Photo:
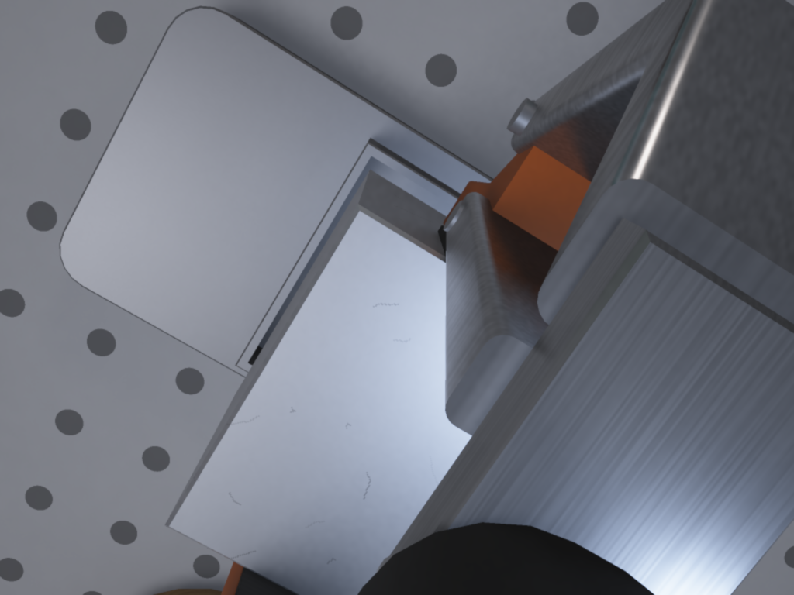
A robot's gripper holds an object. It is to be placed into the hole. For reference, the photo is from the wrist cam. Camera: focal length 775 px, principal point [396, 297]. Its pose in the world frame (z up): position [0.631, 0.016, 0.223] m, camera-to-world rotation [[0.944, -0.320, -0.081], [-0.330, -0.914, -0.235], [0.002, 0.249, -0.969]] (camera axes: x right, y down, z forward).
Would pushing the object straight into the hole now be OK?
Yes. It's lined up and straight, so guide it straight in.

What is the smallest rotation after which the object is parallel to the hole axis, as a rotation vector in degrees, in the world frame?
[0, 0, 0]

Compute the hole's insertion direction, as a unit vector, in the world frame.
[0.00, 0.00, -1.00]

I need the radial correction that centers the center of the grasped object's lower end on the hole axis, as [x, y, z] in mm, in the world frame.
[-0.1, 0.1, 0.0]

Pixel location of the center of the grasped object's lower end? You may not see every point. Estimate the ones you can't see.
[388, 336]

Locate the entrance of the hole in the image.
[389, 311]

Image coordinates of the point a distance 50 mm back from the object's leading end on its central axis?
[386, 428]

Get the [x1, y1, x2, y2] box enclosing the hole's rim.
[247, 155, 535, 451]

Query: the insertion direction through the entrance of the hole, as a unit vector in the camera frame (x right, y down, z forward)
[0.00, -0.25, 0.97]

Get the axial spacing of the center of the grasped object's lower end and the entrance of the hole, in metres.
0.0212 m

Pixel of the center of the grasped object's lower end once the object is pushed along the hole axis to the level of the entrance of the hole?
[389, 311]

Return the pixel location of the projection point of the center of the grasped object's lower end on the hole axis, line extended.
[388, 336]

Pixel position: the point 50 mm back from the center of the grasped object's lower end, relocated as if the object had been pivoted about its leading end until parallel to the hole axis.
[386, 429]

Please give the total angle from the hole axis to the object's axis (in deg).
0°
